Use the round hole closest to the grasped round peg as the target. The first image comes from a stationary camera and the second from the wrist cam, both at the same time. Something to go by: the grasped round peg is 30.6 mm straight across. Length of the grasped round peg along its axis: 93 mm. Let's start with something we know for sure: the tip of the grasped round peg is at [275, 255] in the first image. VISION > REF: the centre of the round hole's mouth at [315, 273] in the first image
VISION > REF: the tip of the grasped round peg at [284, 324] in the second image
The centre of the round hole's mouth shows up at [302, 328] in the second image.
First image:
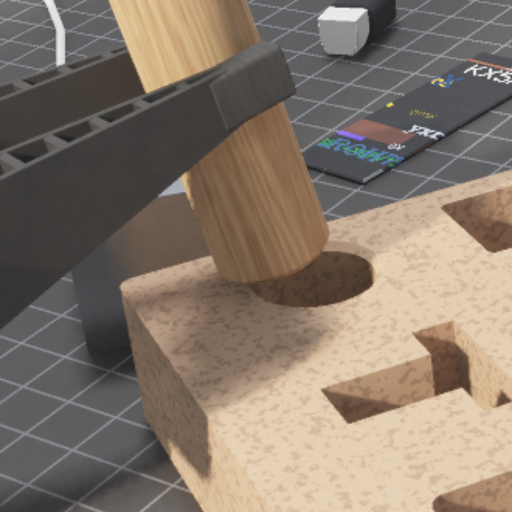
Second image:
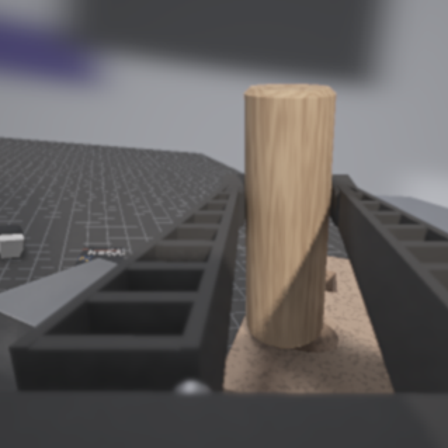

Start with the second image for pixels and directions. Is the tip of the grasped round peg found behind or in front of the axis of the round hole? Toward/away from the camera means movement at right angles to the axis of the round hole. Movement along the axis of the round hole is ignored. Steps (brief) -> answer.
The second image: leading end at [284, 324], round hole at [302, 328]
The first image: leading end at [275, 255], round hole at [315, 273]
Let g be the gap along the axis, d the offset away from the second image's camera, and s the offset to the right in the second image
s ≈ -7.3 mm
In the second image it looks 0.0 mm out along the axis: 0.89 g + 0.46 d + 0.01 s = 0.0
In the first image it looks -9.7 mm across the axis (right is positive): 0.94 d + 0.33 s = -9.7
Solving: g = 4.1 mm, d = -7.8 mm
=> in front
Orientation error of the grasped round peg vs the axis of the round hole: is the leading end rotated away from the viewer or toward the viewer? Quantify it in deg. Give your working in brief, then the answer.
If it were straight, the grasped round peg would be seen about 62° from end-on
It's seen about 52° from end-on
Its top leans 62 - 52 = 10° toward the viewer, so its leading end points away from the viewer
=> 10 degrees away
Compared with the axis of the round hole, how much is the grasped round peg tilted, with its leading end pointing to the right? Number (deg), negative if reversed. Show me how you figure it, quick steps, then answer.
Leading end at [284, 324]
50 mm back along its center line: [287, 207]
If it were straight, that would be at [300, 202]
The difference has a component of 11.6 px to the left
At about 2.68 px/mm, that's 11.6 / 2.68 = 4.3 mm
Its top leans asin(4.3 / 50) = 5° that way, so its leading end points to the right
=> 5
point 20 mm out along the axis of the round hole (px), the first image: [306, 203]
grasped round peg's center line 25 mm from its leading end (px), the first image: [243, 172]
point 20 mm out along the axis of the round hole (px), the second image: [308, 282]
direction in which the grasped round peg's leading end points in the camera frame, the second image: [0.00, 0.96, 0.28]
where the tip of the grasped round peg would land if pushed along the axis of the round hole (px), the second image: [283, 334]
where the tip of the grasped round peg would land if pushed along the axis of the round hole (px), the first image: [277, 269]
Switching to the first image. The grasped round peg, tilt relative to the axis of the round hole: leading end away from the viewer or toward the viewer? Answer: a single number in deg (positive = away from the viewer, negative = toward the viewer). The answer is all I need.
-1
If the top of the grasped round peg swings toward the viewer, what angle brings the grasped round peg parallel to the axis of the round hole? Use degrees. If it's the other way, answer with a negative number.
1
